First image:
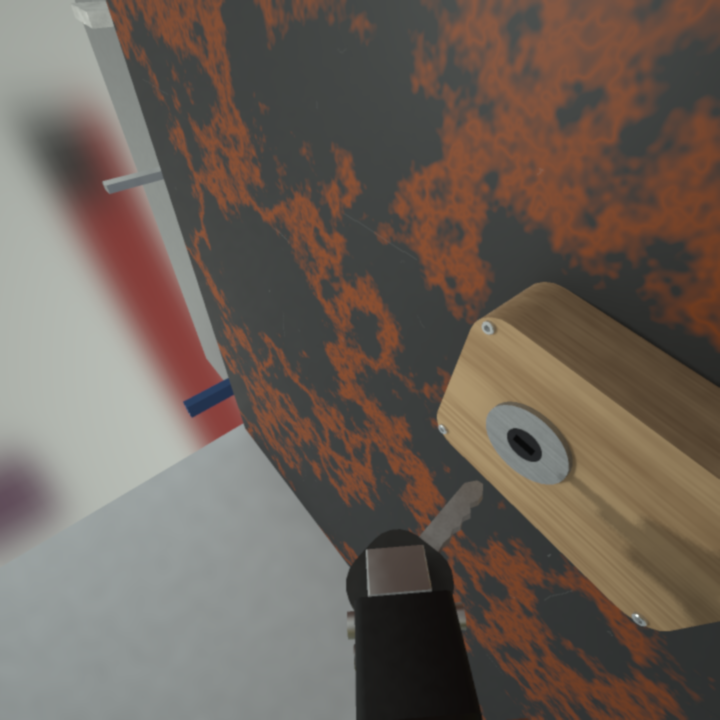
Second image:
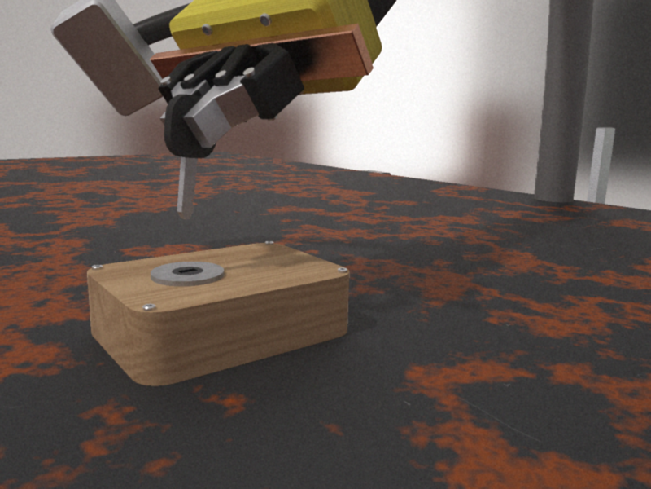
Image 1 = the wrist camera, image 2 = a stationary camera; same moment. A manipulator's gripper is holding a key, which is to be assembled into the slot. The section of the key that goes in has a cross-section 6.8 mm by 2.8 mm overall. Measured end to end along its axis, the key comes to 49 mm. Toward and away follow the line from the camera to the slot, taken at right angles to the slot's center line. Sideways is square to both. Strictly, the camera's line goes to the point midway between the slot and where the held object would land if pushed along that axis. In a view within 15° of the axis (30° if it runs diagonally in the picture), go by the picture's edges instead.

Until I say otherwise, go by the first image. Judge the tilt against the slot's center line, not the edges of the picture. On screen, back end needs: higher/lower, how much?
Higher, 6°

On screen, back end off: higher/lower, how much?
Lower, 6°

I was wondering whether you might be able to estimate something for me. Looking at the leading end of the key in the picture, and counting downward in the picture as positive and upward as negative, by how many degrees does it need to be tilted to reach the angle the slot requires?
+6°

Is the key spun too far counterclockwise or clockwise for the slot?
Counterclockwise

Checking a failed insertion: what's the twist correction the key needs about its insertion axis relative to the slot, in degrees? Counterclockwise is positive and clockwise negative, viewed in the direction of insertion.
-17°

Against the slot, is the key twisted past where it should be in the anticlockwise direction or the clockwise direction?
anticlockwise
